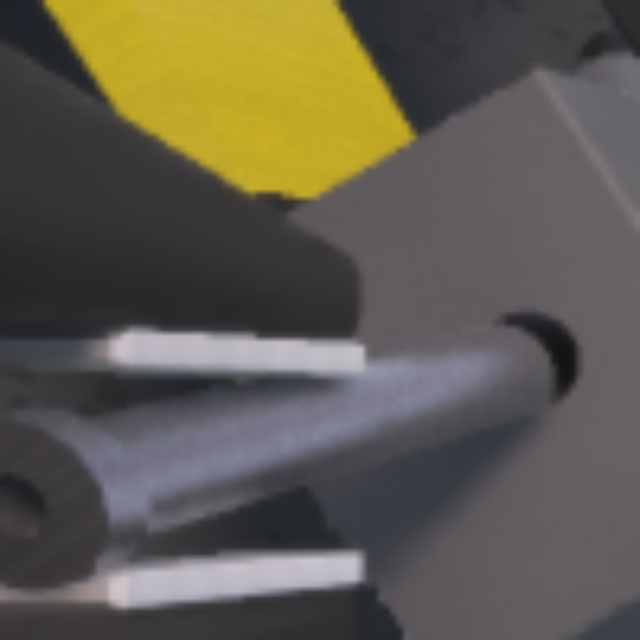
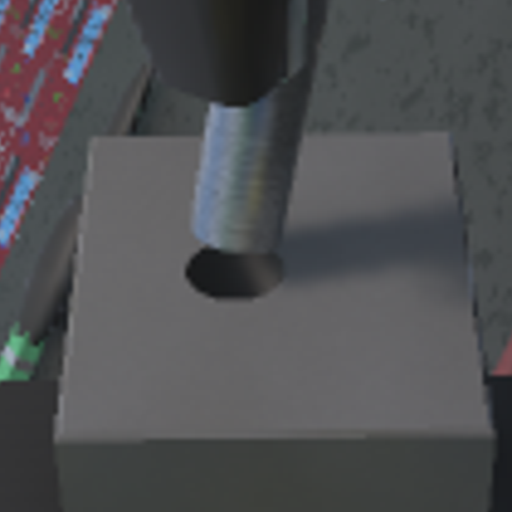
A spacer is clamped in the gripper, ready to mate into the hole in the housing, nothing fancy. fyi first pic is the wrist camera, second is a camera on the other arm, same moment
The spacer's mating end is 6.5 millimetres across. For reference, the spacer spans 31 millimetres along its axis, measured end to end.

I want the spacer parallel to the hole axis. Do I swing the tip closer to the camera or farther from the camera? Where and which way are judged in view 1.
Farther
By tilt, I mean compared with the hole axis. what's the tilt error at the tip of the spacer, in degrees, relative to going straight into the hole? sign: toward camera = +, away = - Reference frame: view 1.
+3°
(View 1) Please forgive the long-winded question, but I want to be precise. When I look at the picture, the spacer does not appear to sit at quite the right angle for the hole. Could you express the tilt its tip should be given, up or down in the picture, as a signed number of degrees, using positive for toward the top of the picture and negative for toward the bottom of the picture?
-15°
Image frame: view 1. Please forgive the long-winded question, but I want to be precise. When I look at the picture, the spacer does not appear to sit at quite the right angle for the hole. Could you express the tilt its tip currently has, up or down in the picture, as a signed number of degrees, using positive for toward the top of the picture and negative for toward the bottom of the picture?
+15°
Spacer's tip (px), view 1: (505,371)
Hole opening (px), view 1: (526,362)
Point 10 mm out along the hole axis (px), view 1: (414,355)
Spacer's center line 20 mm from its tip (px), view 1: (228,446)
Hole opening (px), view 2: (235,270)
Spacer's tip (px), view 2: (235,232)
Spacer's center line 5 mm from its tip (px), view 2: (247,167)
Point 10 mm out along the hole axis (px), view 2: (232,150)
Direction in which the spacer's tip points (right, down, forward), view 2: [-0.18, 0.83, 0.53]
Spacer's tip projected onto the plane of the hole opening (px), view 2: (236,262)
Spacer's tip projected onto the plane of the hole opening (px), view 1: (532,372)
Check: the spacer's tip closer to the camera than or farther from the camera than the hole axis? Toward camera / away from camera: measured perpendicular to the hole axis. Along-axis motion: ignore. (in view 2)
Farther
